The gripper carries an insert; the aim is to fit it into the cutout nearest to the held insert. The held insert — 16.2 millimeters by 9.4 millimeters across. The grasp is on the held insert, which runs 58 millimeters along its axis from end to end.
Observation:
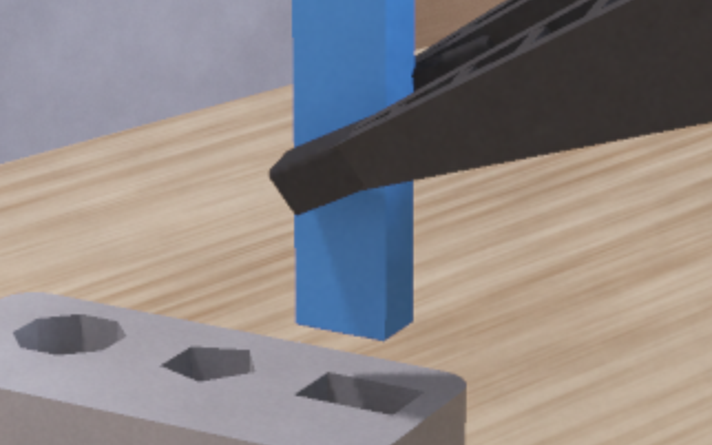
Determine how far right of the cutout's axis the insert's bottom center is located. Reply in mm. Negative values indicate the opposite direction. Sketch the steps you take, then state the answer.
Bottom at [354, 325], cutout at [359, 393]
Gap along the axis ≈ 11.6 mm
Pushed straight in, it lands at [354, 392]
Its miss has a component of 4.8 px left
Scale that way ≈ 6.22 px/mm
Offset = 4.8 / 6.22 = 0.8 mm
Final answer: -0.8

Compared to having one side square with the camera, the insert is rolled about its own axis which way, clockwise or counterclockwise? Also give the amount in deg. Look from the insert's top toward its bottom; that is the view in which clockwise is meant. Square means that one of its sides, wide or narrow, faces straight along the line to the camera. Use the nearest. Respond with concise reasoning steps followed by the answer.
Across its bottom, its midline runs from [312, 316] to [396, 333]
Square to the camera, that would run from [306, 325] to [402, 324]
So it's rolled about 29° clockwise
Final answer: 29° clockwise

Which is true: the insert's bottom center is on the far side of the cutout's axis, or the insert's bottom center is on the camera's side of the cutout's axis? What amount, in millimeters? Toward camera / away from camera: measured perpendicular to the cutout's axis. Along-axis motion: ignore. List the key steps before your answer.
Bottom at [354, 325], cutout at [359, 393]
Gap along the axis ≈ 11.6 mm
Pushed straight in, it lands at [354, 392]
Its miss has a component of 1.0 px away from the camera
Scale that way ≈ 2.36 px/mm
Offset = 1.0 / 2.36 = 0.4 mm
Final answer: 0.4 mm to the far side
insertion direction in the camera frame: [-0.01, 0.92, 0.38]
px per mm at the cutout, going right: 6.2
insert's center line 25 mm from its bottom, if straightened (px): [353, 175]
